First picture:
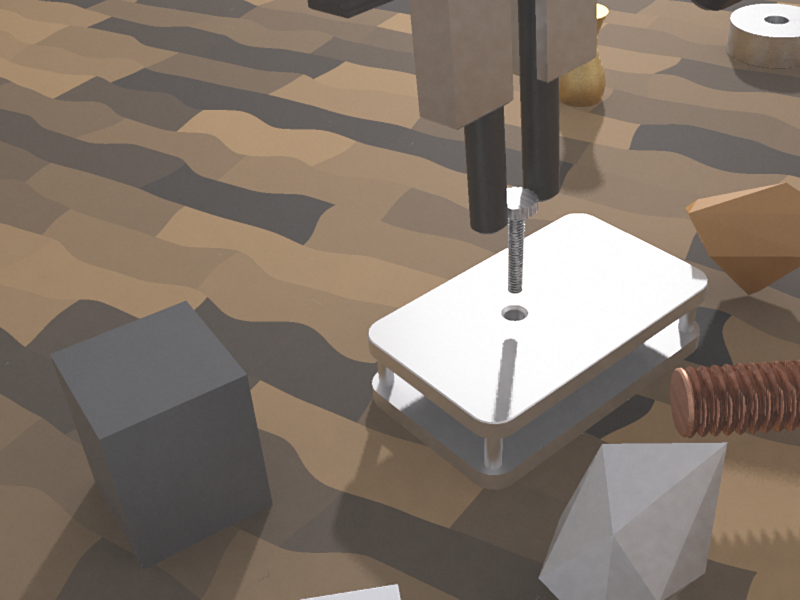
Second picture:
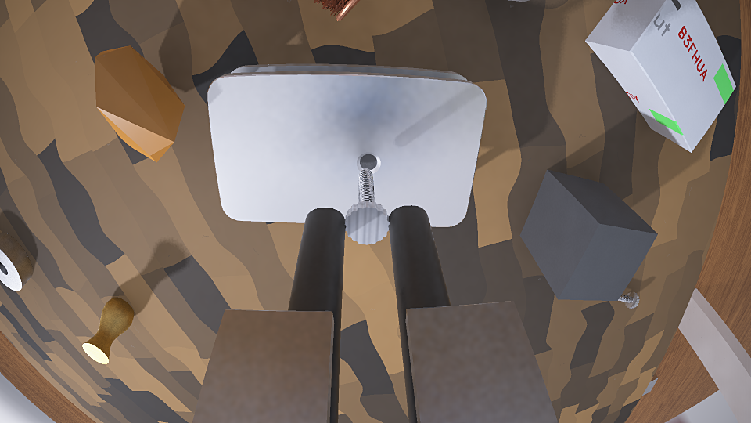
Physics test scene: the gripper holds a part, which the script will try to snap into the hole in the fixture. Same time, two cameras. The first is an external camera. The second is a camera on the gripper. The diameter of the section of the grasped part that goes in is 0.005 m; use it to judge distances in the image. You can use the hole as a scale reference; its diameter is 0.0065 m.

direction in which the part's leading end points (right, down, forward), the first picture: [0.05, 0.80, 0.60]
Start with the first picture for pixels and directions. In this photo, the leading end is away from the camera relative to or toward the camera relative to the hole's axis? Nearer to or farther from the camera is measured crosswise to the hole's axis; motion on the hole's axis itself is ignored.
away
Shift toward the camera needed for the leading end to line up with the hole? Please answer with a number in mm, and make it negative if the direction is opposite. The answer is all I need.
1
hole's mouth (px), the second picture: [368, 163]
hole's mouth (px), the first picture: [514, 312]
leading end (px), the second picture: [365, 174]
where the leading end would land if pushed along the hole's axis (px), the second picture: [365, 165]
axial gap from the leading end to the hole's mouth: 8 mm
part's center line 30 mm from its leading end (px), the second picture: [367, 221]
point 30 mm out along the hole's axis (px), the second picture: [370, 204]
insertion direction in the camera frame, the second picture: [-0.04, -0.51, 0.86]
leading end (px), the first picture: [515, 290]
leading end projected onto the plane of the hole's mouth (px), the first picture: [514, 309]
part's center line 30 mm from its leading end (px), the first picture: [516, 206]
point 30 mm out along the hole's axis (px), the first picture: [516, 231]
